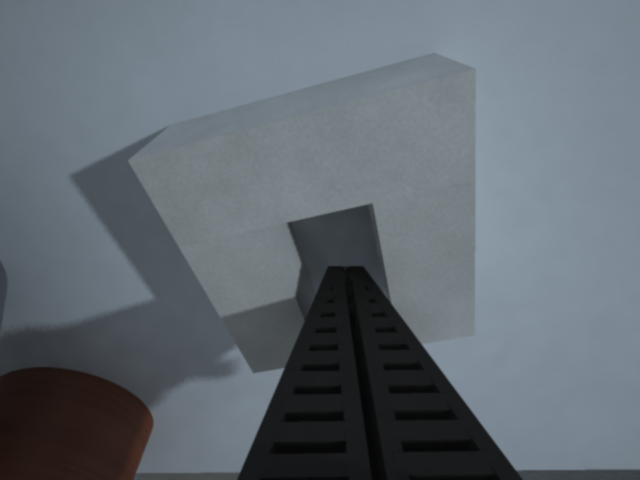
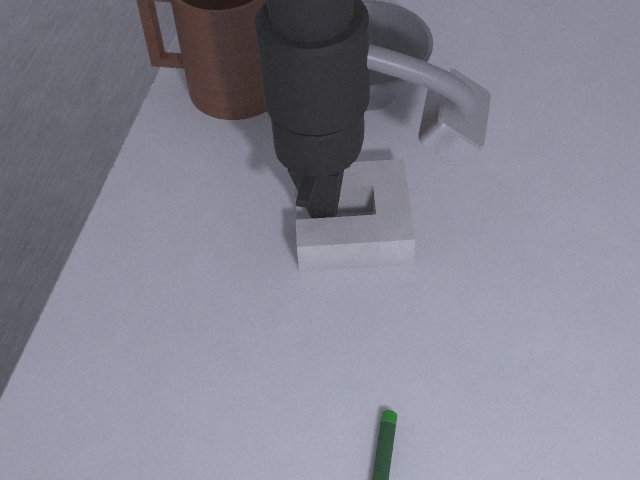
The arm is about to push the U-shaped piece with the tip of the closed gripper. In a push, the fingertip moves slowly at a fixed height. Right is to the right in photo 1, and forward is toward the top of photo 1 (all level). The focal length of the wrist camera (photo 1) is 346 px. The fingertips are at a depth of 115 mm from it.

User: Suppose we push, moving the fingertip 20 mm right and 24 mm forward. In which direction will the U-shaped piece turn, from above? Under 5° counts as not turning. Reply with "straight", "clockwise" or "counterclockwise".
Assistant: counterclockwise
